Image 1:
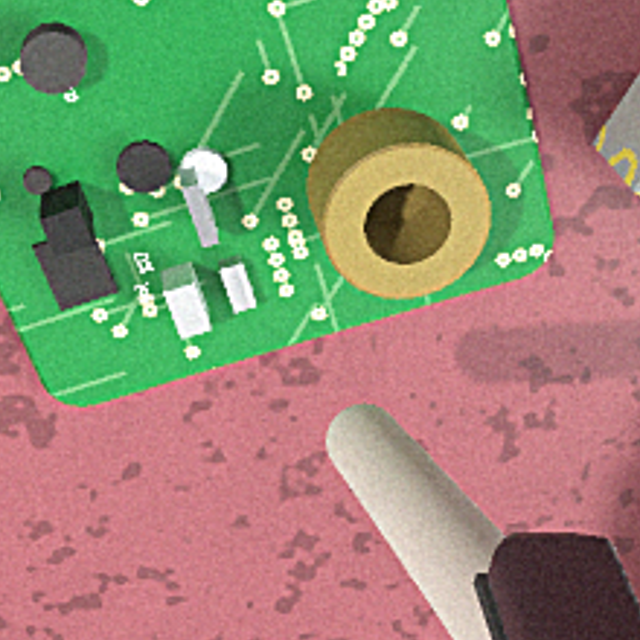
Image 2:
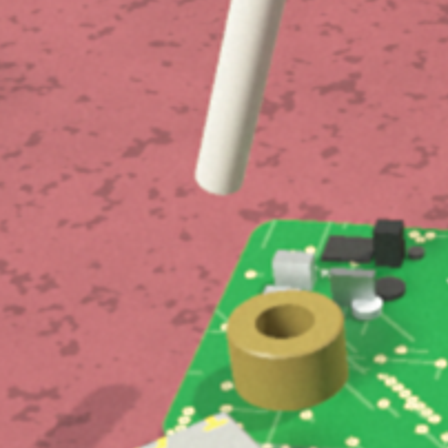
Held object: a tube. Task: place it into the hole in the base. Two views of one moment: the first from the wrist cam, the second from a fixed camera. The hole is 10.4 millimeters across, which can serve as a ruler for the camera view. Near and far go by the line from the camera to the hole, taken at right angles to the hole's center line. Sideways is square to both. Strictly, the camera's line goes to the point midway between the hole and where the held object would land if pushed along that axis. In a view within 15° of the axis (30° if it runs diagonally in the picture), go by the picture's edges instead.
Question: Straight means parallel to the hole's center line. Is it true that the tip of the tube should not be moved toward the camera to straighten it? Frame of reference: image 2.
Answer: No
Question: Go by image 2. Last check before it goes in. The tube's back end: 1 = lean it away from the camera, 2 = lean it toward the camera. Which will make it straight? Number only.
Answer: 1
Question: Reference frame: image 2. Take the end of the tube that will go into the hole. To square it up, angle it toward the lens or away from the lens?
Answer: Toward the lens
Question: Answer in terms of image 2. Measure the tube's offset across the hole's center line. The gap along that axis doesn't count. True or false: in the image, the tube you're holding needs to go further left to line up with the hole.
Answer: False
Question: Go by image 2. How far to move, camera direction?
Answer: 15.7 mm toward the camera.
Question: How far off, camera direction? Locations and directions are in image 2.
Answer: 15.7 mm too far from the camera.
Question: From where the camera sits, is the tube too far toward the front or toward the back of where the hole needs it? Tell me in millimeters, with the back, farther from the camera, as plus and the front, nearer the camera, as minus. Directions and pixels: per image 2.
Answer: +15.7 mm
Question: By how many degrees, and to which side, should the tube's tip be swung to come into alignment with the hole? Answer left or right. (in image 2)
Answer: 15 degrees, right
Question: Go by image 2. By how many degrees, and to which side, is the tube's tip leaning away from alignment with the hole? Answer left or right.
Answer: 15 degrees, left
